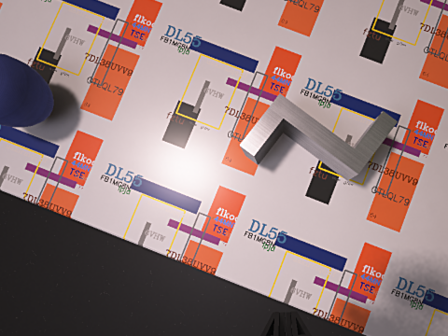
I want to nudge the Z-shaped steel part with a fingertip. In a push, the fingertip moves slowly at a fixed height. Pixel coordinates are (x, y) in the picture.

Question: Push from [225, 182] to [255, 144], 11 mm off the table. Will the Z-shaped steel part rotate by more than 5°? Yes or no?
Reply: Yes
